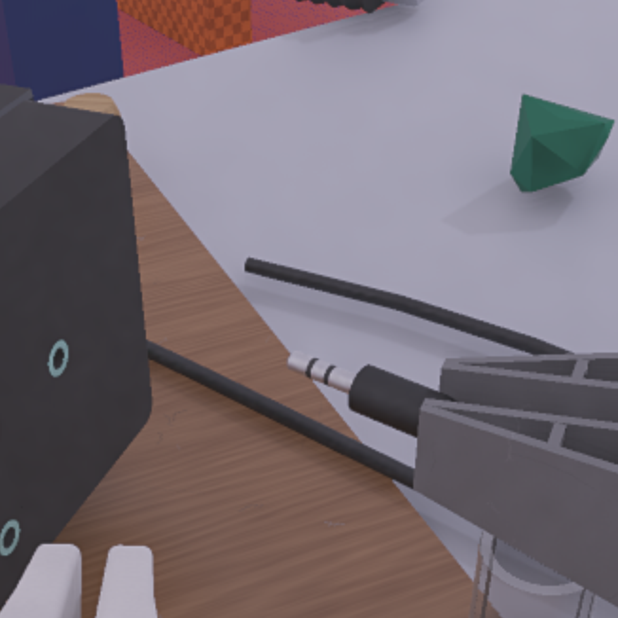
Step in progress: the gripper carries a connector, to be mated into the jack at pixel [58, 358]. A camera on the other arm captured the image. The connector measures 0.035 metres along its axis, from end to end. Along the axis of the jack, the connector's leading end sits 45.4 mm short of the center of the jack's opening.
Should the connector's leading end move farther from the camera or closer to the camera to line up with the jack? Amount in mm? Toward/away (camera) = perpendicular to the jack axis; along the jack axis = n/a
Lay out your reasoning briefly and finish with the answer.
Tip at (291, 359), jack at (58, 358)
Gap along the axis ≈ 45.4 mm
Pushed straight in, it lands at (55, 306)
Its miss has a component of 14.3 px closer to the camera
Scale that way ≈ 2.73 px/mm
Offset = 14.3 / 2.73 = 5.2 mm
=> Farther, 5.2 mm
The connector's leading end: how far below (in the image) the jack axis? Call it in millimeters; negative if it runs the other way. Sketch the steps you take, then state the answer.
Tip at (291, 359), jack at (58, 358)
Gap along the axis ≈ 45.4 mm
Pushed straight in, it lands at (55, 306)
Its miss has a component of 50.0 px up in the image
Scale that way ≈ 5.53 px/mm
Offset = 50.0 / 5.53 = 9.0 mm
=> -9.0
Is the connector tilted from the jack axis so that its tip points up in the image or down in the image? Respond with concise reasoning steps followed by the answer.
Tip at (291, 359)
20 mm back along its center line: (393, 400)
If it were straight, that would be at (405, 385)
The difference has a component of 18.6 px down in the image
At about 6.26 px/mm, that's 18.6 / 6.26 = 3.0 mm
Its tail end leans asin(3.0 / 20) = 9° that way, so its tip points up in the image
=> Up
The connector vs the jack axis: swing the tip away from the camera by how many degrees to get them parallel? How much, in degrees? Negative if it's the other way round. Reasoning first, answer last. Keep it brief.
If it were straight, the connector would be seen about 72° from end-on
It's seen about 61° from end-on
Its tail end leans 72 - 61 = 11° closer to the camera, so its tip points farther from the camera
=> -11
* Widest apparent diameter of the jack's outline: 23 px
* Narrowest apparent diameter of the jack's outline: 11 px
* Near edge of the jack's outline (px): (52, 357)
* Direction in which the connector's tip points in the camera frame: [-0.80, -0.38, 0.46]
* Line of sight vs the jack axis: 61°
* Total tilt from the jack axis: 14°
